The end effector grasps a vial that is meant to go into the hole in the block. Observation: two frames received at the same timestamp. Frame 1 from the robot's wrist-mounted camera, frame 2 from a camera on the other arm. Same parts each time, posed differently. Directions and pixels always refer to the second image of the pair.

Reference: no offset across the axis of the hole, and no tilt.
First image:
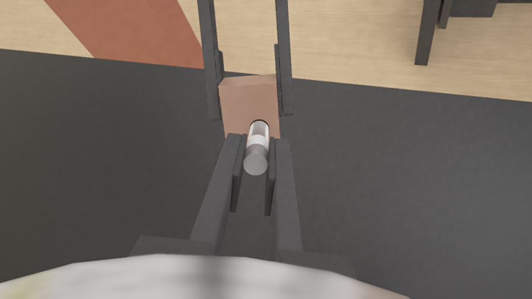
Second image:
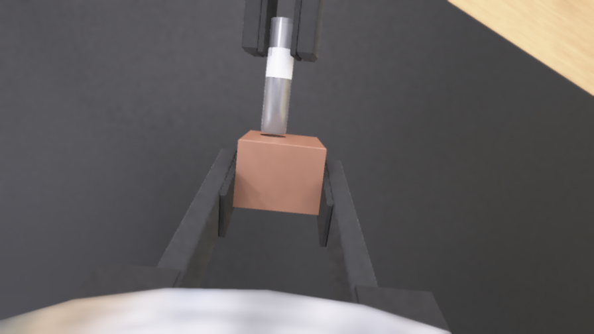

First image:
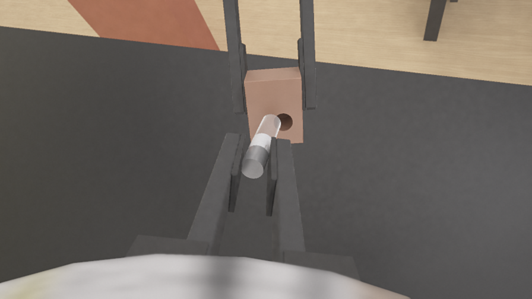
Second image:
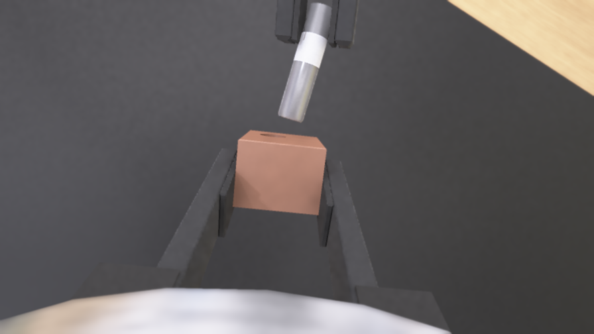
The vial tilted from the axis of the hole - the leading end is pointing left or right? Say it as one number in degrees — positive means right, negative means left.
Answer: -11

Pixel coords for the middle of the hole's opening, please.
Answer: (273, 135)

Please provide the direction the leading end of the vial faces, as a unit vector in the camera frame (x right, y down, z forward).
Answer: [-0.29, 0.95, 0.10]

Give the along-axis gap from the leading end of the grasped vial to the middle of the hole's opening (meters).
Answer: 0.0078 m

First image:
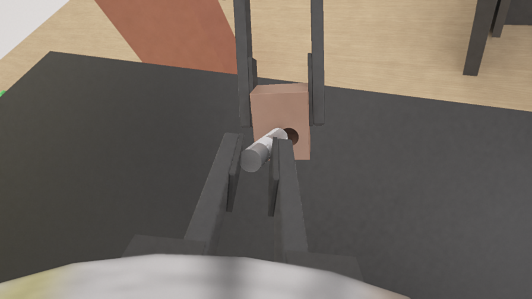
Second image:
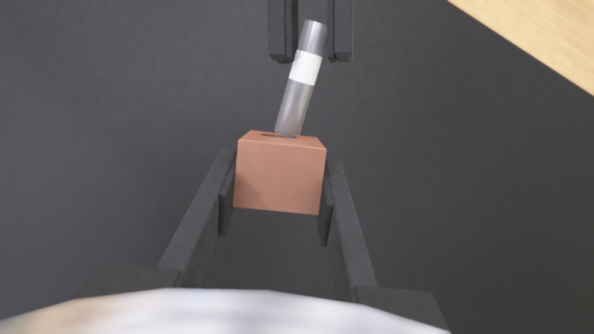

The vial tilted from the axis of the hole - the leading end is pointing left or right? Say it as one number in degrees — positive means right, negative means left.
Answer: -10

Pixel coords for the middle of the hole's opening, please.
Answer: (273, 135)

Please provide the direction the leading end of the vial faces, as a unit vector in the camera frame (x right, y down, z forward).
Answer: [-0.28, 0.92, 0.28]

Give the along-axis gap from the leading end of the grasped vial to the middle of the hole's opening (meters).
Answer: 0.0011 m

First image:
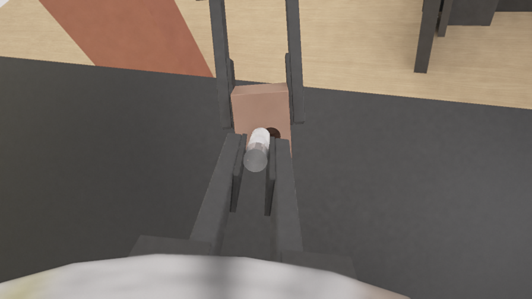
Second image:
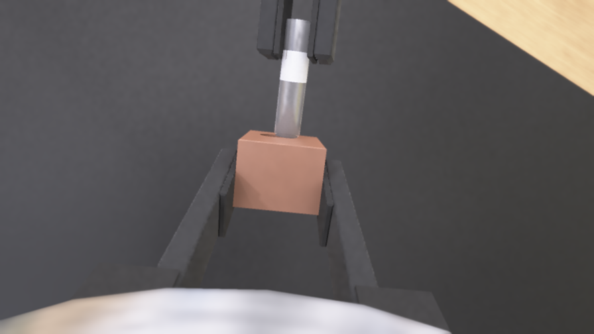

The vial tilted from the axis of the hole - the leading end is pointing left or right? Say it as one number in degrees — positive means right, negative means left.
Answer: -1

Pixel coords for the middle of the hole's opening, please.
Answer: (273, 135)

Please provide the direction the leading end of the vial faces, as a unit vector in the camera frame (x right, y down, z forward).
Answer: [-0.12, 0.95, 0.29]

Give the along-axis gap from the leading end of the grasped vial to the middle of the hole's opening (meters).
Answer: 0.0007 m

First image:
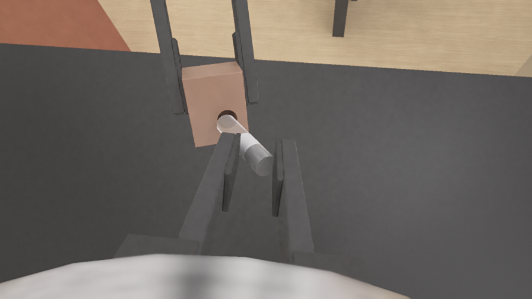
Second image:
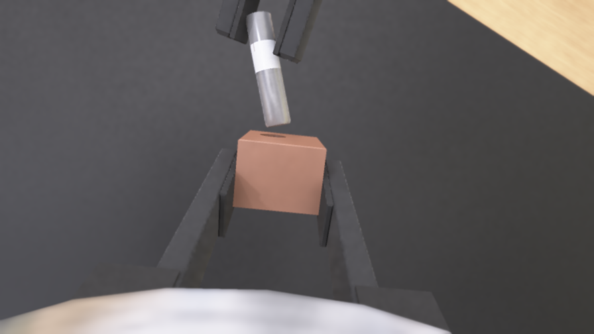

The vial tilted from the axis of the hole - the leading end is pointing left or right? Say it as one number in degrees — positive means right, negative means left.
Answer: 17

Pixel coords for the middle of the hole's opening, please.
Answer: (273, 135)

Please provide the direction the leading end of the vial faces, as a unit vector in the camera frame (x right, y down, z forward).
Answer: [0.18, 0.98, 0.07]

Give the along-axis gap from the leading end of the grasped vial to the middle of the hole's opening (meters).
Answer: 0.0046 m
